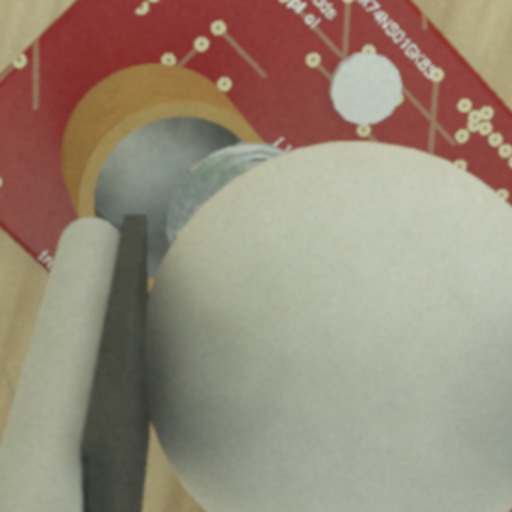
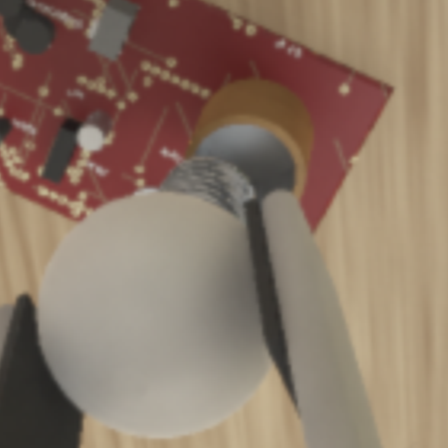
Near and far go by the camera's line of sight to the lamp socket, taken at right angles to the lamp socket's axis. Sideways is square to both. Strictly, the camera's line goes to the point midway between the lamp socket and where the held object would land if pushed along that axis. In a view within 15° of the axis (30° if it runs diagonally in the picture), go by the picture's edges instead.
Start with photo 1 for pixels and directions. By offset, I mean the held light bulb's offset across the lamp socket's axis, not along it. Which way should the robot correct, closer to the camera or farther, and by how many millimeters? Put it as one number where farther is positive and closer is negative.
-2.4 mm

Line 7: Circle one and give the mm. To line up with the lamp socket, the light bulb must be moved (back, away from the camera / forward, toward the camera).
Forward, toward the camera, 2.4 mm

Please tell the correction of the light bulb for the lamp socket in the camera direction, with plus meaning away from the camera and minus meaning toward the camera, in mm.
-2.4 mm

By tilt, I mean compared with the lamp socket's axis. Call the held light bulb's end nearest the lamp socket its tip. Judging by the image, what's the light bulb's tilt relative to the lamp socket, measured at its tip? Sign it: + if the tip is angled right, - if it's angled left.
-2°

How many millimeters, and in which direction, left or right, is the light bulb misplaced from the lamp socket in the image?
3.8 mm, right

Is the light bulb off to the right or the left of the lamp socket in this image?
The right

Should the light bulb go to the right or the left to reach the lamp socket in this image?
The left
